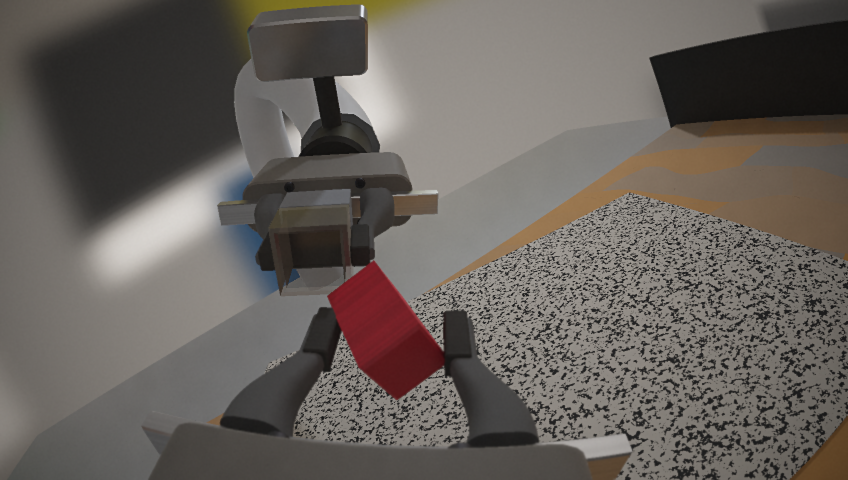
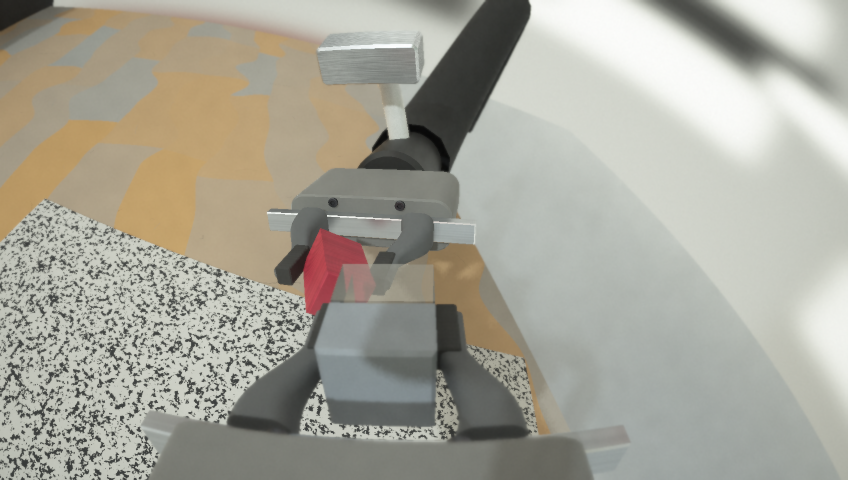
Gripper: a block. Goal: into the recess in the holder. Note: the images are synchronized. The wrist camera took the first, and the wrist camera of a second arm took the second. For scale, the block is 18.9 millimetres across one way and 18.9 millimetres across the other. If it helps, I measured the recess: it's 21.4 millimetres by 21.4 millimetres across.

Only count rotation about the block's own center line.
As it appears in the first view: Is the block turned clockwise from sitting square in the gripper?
No
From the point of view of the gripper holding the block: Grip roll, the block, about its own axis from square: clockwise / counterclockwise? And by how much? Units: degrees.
Counterclockwise, 30°
